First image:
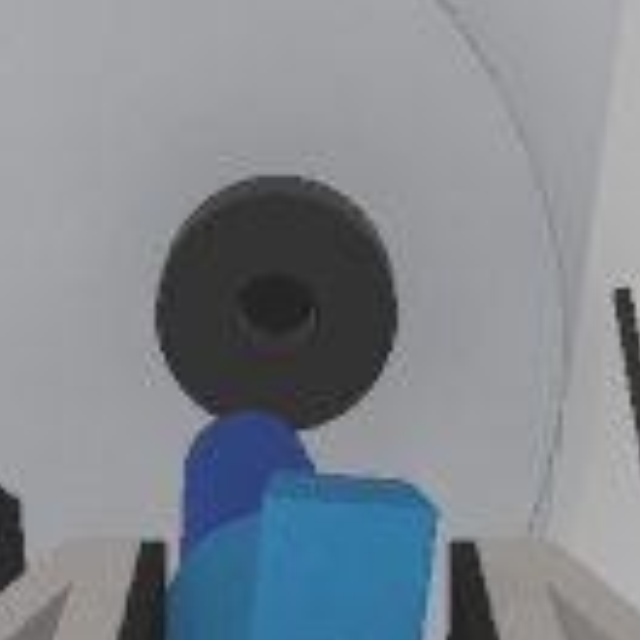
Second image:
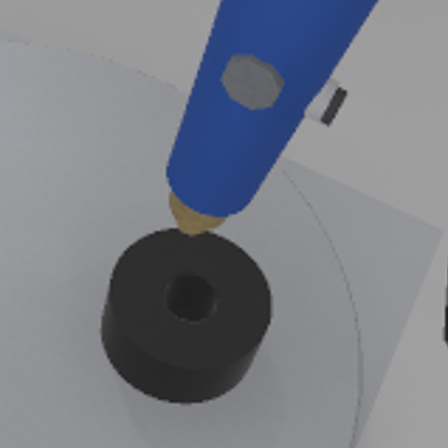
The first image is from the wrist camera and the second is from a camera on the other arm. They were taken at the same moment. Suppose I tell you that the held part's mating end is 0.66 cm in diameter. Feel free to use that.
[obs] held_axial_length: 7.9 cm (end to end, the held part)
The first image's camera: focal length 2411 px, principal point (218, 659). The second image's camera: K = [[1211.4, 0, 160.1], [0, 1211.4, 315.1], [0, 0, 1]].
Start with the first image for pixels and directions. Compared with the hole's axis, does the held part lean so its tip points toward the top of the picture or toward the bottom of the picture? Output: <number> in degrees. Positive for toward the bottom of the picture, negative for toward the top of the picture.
1
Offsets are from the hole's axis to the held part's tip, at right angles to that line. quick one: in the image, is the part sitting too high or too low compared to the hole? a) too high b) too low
b
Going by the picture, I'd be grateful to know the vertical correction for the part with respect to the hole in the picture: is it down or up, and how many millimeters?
Up, 5 mm
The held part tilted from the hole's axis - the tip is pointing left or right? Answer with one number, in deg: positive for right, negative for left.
-5
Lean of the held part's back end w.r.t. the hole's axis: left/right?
Right
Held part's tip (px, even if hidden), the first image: (240, 444)
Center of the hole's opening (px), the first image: (276, 316)
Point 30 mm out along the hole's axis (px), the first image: (271, 407)
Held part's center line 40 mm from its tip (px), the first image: (276, 605)
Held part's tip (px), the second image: (189, 224)
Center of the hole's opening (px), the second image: (191, 296)
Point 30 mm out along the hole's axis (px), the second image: (242, 147)
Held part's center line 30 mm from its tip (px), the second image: (278, 35)
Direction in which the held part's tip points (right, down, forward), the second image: [-0.24, 0.49, 0.84]
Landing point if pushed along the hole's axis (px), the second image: (158, 322)
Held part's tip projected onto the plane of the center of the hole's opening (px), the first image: (246, 377)
